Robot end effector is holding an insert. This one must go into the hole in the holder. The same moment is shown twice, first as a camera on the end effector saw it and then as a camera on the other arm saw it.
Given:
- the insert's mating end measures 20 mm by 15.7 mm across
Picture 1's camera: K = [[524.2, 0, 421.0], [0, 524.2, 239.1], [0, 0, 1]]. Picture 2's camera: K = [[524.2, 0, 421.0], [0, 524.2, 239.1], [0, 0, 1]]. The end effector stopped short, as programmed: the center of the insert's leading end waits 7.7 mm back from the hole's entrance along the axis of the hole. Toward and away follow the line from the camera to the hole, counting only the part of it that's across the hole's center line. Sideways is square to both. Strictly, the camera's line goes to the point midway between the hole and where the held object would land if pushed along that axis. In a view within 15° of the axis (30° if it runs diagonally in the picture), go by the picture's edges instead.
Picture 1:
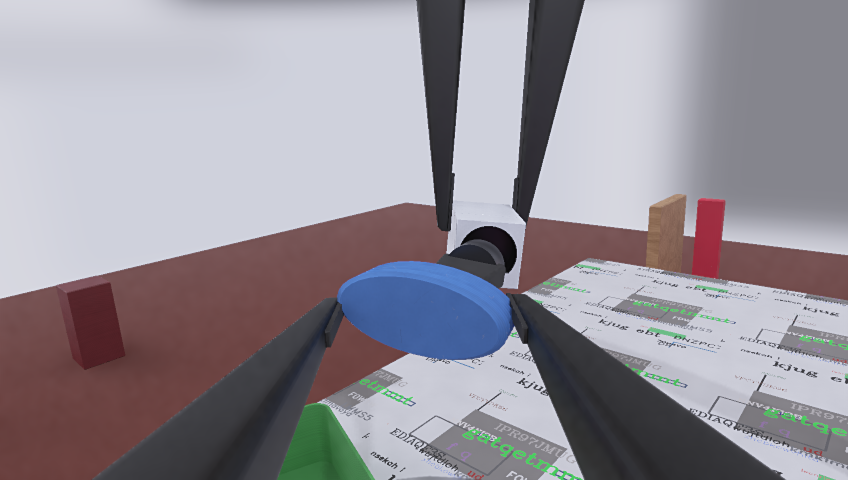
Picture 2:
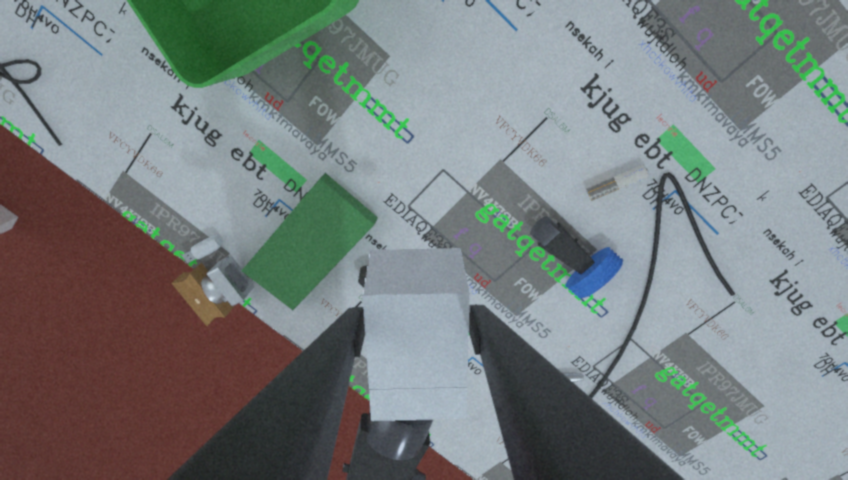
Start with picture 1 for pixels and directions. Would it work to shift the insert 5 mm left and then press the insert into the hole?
Not yet. That move goes the wrong way. Swing the insert's tail end 16° right and 12° to the far side, pivoting on its tip. Twist it 2° counterclockwise, as seen from its tail end. Shift the insert 5 mm right. Then slide it straight in.
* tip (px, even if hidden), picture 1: (479, 264)
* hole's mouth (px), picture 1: (487, 254)
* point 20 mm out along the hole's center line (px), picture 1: (494, 269)
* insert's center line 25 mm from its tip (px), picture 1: (461, 279)
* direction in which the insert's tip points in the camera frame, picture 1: [0.34, -0.15, 0.93]
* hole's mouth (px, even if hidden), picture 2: (418, 389)
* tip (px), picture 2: (405, 404)
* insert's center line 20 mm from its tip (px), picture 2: (386, 451)
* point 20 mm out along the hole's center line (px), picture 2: (419, 438)
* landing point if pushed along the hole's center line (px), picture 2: (405, 384)
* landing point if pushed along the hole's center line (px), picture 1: (477, 259)
